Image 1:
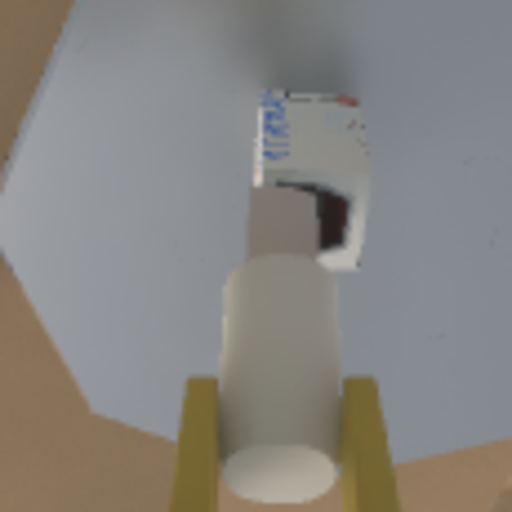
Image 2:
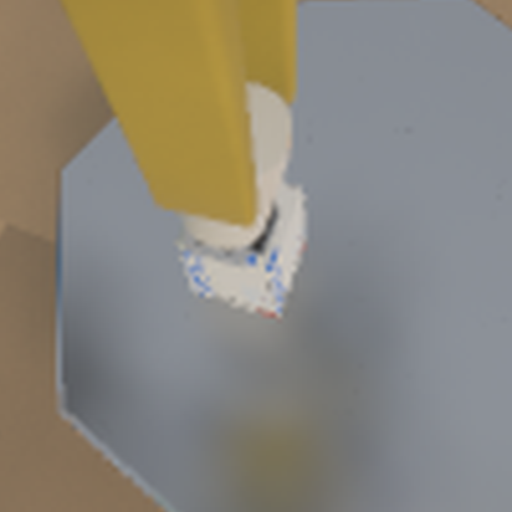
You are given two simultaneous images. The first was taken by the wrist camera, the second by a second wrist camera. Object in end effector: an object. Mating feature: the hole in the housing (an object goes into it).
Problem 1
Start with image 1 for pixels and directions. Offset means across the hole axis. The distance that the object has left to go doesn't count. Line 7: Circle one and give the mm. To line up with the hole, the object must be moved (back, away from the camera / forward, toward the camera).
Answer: Back, away from the camera, 2 mm

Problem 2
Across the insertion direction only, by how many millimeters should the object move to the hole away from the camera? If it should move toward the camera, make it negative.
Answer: +2 mm

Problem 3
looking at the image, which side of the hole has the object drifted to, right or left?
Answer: left

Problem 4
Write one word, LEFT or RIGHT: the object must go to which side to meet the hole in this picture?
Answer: RIGHT

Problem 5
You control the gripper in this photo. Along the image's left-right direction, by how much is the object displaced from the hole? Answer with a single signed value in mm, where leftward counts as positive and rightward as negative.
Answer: +3 mm

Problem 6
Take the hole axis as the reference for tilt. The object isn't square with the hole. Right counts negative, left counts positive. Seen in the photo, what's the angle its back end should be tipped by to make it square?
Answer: -2°

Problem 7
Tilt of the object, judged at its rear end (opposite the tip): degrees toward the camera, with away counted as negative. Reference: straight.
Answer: -9°

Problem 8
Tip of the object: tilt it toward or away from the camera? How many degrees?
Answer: Away, 9°
